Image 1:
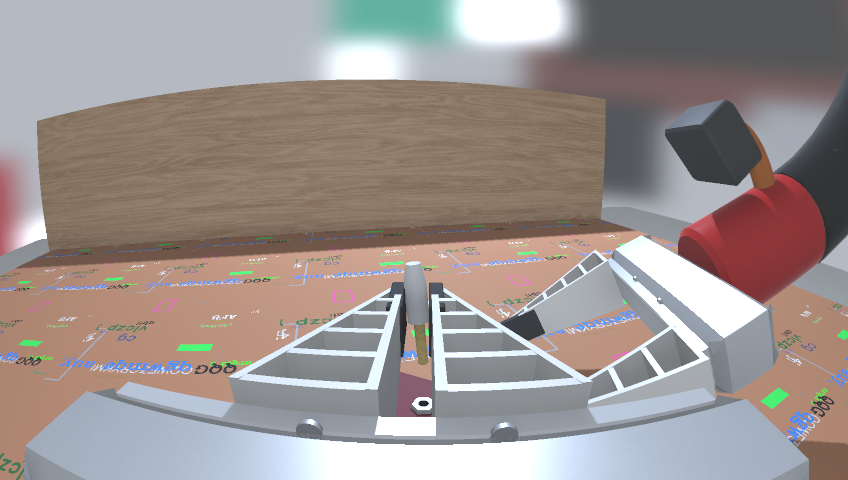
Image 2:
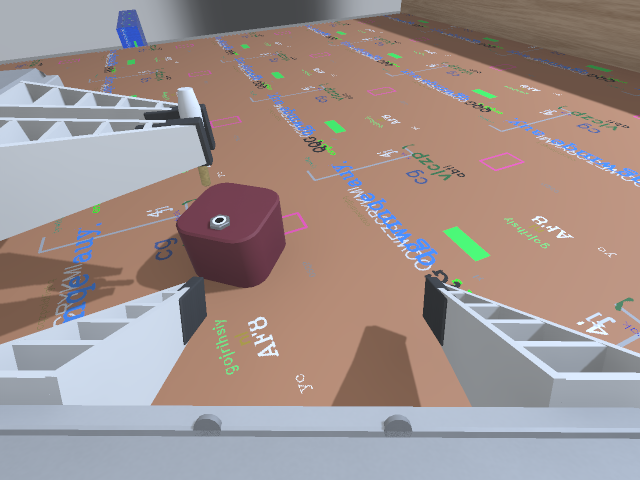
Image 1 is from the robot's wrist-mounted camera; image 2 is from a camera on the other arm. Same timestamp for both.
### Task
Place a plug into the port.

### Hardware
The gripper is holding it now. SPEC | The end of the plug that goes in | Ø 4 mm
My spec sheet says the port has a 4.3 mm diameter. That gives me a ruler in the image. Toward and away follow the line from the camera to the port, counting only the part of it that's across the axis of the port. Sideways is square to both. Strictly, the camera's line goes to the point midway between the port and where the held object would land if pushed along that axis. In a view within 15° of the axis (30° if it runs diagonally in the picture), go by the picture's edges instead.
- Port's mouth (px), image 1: (423, 403)
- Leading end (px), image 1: (423, 363)
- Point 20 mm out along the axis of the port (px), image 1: (423, 363)
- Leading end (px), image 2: (206, 184)
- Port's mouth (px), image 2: (219, 220)
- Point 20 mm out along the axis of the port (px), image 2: (208, 185)
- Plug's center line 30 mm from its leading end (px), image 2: (191, 115)
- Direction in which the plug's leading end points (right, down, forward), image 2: [0.00, 0.80, 0.60]
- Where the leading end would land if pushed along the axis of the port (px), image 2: (217, 220)
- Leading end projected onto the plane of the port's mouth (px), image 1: (423, 404)
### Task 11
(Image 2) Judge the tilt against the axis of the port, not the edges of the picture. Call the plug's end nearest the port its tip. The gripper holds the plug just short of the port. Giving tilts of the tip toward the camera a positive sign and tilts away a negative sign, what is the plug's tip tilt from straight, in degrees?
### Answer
+4°
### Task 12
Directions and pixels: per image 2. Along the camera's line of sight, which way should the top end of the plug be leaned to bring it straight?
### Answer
Toward the camera
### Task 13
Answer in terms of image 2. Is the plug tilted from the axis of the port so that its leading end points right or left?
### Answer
Left
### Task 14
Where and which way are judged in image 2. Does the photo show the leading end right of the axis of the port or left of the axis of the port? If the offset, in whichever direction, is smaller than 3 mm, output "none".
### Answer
none
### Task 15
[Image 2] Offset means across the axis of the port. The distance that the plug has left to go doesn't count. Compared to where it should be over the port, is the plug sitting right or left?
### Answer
left
